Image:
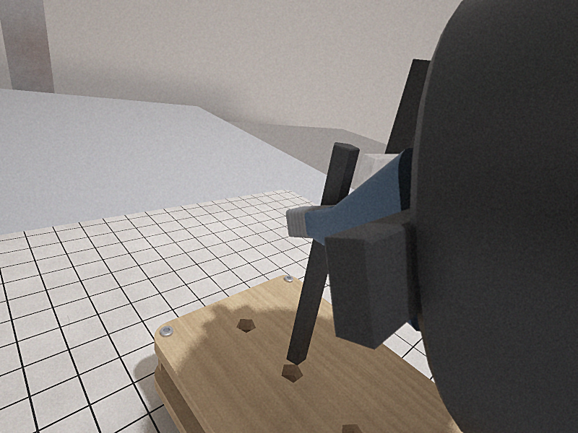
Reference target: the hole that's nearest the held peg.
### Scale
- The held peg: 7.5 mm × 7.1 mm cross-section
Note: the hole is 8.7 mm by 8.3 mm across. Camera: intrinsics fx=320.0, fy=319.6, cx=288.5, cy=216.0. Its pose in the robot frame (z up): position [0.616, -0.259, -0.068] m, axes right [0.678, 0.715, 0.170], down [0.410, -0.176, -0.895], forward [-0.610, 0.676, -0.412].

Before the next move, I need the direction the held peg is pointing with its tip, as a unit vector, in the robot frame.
[0.00, 0.01, -1.00]

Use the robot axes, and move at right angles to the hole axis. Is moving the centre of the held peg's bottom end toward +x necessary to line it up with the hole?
no

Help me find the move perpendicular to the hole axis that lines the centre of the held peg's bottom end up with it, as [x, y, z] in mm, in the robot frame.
[-0.7, 1.2, 0.0]

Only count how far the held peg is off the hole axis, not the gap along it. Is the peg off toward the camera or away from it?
toward

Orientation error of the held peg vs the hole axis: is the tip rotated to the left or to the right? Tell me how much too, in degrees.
0°

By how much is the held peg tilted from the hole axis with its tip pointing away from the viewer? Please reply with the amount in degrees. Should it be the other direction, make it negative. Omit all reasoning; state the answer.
1

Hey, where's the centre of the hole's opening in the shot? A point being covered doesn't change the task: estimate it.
(291, 372)

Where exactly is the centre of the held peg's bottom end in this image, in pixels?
(295, 357)

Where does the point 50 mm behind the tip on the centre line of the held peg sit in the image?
(322, 242)

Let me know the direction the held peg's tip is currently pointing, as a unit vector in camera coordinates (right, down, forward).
[-0.16, 0.89, 0.42]

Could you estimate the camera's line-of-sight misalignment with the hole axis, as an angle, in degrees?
40°

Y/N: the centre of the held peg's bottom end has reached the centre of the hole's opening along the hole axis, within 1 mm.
no

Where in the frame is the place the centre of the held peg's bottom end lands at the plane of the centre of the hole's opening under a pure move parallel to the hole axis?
(290, 375)

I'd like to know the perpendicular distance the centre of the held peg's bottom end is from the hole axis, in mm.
1.4 mm
